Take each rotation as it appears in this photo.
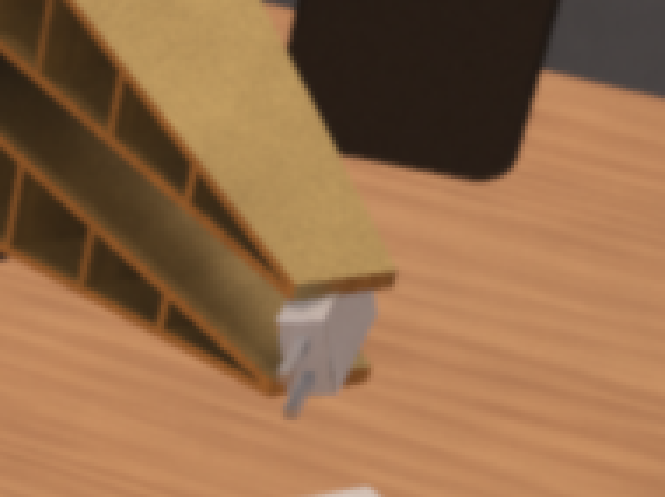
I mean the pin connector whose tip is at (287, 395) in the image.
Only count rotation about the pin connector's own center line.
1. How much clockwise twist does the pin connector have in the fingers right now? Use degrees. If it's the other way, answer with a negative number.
-20
